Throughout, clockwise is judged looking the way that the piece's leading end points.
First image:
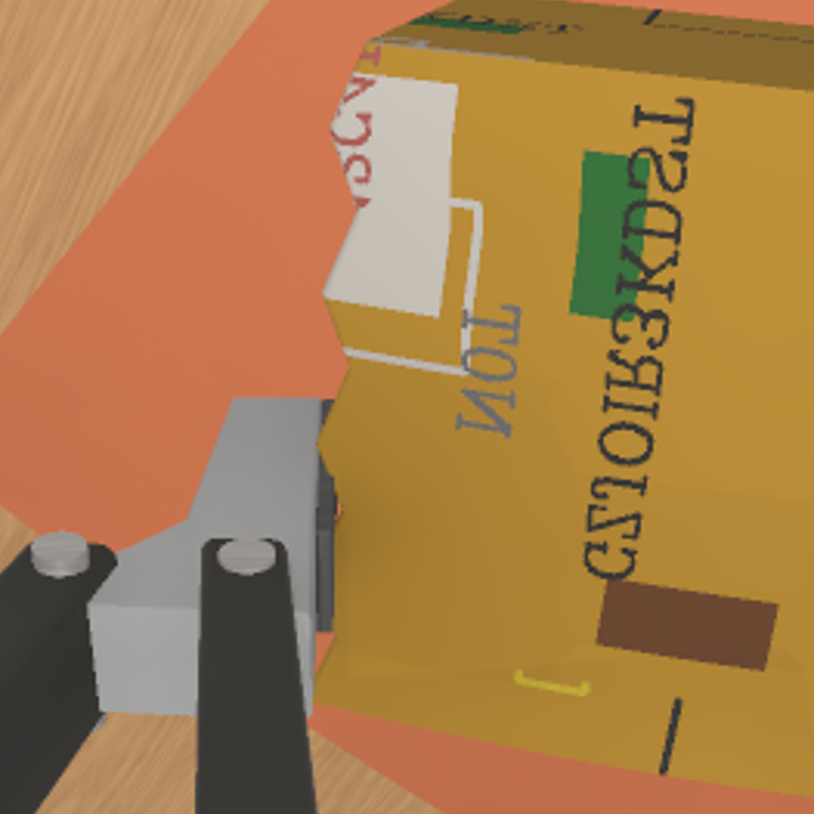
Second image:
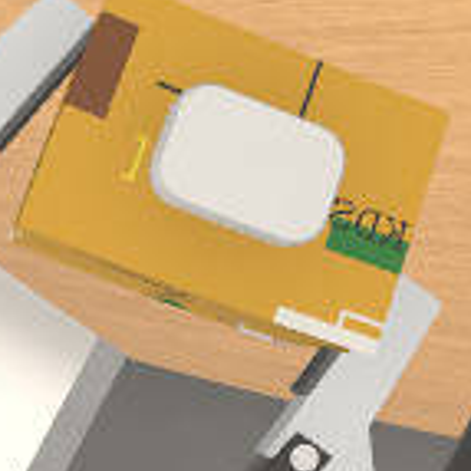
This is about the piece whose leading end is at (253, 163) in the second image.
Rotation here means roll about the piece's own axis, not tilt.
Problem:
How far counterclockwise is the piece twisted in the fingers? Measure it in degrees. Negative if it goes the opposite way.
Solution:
-19
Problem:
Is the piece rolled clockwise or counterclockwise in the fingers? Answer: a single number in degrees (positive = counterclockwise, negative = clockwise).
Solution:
-19
